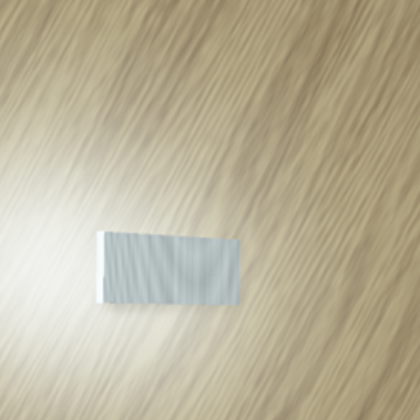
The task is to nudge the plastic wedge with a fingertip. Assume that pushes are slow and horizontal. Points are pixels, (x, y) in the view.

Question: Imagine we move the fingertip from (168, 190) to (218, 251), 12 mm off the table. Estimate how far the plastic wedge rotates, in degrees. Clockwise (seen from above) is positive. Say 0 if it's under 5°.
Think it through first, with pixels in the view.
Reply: In the view, it goes mostly down.
The center of mass is at (150, 270).
The push's line passes right of the center of mass.
Pushing down, right of the center of mass, turns it clockwise.
Answer: 15
